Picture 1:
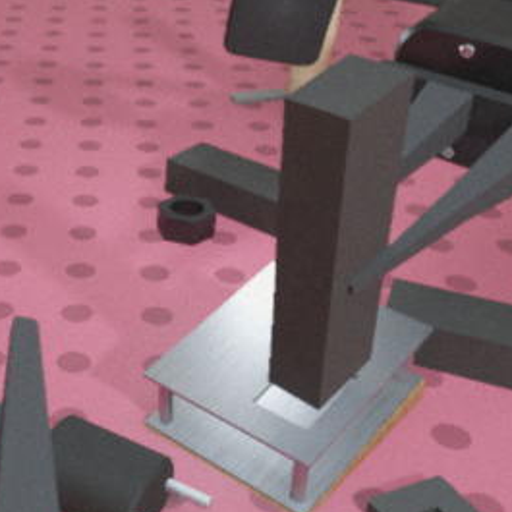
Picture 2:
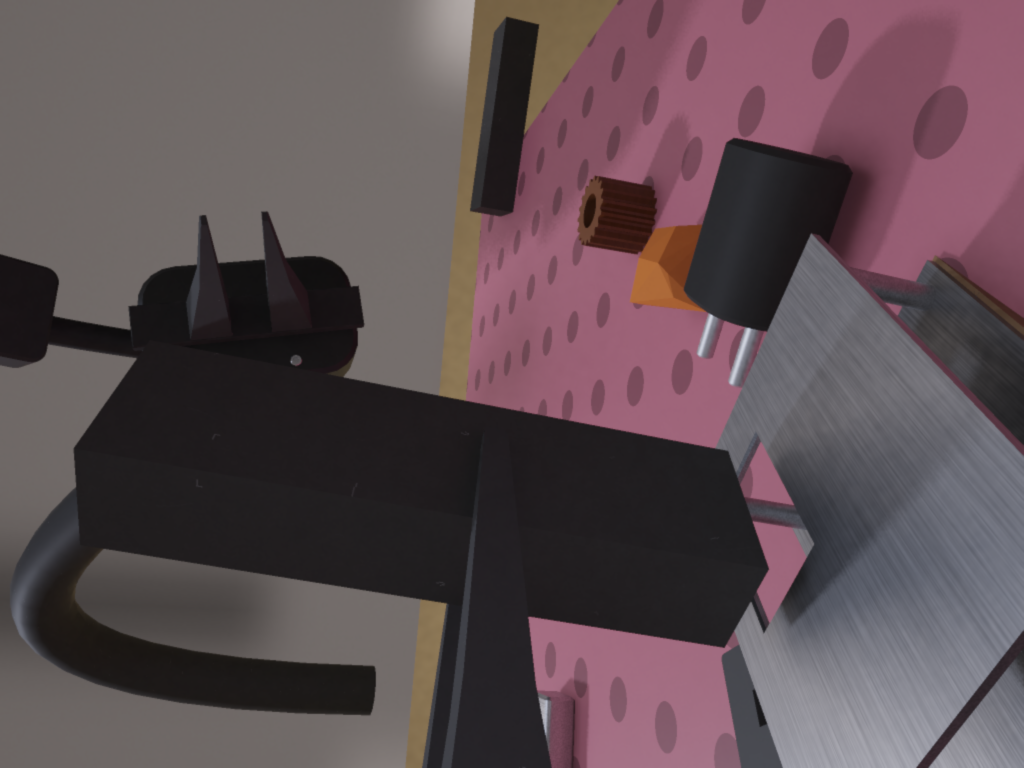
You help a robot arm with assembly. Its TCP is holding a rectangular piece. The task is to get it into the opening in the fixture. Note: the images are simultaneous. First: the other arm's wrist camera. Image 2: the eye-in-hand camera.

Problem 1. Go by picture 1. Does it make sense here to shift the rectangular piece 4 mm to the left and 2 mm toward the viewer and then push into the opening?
No. Swing the rectangular piece's rear end 2 degrees away from the viewer, pivoting on its leading end. Turn it 3 degrees anticlockwise, as seen from its rear end. Then make that move, and slide it straight in.
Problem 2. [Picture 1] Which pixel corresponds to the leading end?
(319, 370)
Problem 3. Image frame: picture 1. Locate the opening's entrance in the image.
(305, 388)
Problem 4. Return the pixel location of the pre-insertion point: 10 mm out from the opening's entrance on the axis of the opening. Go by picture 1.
(308, 366)
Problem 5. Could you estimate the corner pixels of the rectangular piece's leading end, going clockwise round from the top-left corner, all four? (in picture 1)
(267, 381), (320, 333), (370, 359), (318, 411)
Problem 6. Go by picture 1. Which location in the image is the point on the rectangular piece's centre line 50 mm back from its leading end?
(332, 253)
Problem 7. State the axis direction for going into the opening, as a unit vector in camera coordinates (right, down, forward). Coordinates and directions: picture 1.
[0.09, 0.80, 0.59]
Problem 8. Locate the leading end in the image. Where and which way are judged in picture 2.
(726, 544)
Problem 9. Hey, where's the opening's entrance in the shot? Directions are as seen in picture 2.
(759, 527)
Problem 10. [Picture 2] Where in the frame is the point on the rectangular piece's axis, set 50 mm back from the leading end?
(454, 496)
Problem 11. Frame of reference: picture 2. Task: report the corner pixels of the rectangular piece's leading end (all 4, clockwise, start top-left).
(728, 450), (769, 569), (724, 648), (692, 525)
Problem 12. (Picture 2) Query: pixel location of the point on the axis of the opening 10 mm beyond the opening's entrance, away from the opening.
(708, 518)
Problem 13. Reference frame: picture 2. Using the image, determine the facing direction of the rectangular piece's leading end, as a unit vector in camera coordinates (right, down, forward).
[0.97, 0.19, 0.13]
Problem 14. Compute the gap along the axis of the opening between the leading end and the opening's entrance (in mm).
7 mm
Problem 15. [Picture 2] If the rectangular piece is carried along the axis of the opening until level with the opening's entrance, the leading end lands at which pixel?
(761, 550)
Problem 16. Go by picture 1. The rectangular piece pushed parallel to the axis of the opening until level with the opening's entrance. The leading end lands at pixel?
(317, 385)
